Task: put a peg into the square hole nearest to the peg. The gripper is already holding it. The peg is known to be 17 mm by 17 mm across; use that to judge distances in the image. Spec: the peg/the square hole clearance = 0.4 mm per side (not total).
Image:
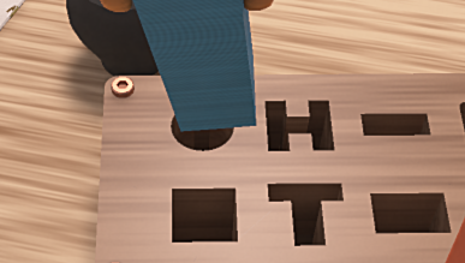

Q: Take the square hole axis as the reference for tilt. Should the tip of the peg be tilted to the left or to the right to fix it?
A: The tip should be tilted to the left.

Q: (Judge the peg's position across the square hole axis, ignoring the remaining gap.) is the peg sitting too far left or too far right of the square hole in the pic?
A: too far right

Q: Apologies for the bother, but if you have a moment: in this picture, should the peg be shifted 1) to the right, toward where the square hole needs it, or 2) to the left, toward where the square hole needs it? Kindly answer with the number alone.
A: 2

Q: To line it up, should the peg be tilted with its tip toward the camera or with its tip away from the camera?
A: Tilt it 20° with its tip toward the camera.

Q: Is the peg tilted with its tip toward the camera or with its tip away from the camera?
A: It's tilted 20° with its tip away from the camera.

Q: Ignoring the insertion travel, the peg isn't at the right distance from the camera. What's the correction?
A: Bring it closer to the camera.

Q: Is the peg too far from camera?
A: Yes

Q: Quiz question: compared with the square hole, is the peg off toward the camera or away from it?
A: Away from it
